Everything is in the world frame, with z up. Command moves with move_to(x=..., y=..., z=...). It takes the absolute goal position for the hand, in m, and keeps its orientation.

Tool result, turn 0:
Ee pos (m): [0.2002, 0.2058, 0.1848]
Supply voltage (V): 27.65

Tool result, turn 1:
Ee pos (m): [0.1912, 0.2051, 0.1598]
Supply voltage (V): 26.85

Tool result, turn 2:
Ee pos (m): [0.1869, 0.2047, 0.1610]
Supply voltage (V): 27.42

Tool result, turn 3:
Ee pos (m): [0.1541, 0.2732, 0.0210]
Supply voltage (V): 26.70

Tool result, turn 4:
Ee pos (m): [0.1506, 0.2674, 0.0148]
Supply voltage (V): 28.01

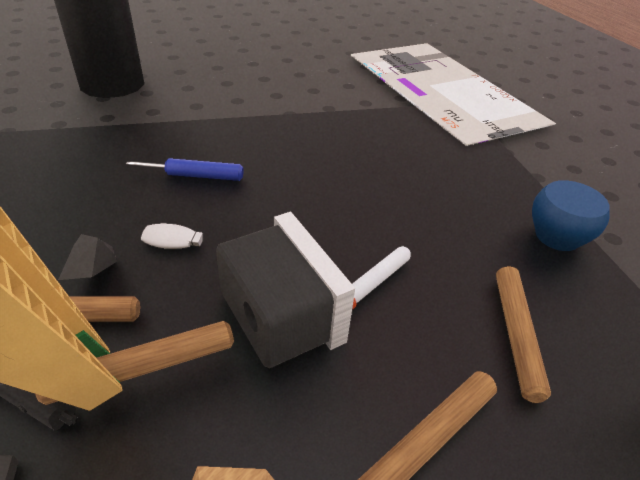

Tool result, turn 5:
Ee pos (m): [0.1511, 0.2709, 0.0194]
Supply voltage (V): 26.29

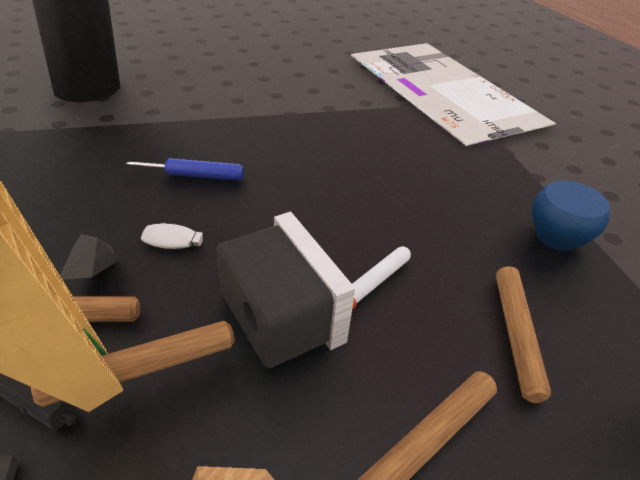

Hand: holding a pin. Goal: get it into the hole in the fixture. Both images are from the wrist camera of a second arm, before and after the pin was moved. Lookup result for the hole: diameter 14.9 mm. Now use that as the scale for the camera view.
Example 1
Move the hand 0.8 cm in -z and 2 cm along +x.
move_to(x=0.1711, y=0.2709, z=0.0114)
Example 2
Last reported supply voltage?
26.29 V
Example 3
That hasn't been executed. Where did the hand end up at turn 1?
[0.1912, 0.2051, 0.1598]
